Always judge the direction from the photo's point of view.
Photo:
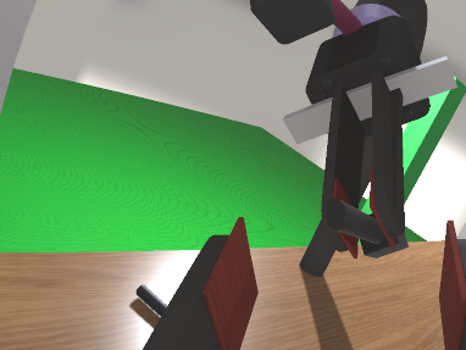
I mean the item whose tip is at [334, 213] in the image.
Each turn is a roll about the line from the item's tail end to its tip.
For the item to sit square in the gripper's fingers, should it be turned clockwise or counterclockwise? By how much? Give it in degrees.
4° clockwise
